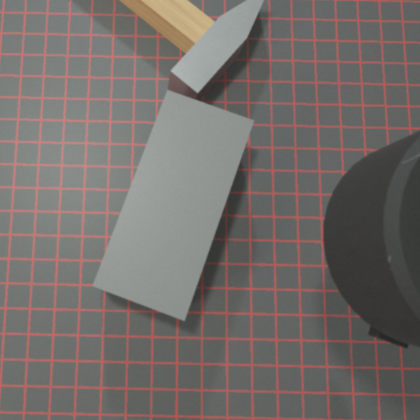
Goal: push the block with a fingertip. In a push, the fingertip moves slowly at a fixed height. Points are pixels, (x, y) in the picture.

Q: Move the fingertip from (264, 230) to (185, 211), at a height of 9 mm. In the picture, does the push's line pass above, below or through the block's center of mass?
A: Through it

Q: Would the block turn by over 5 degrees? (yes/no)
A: no
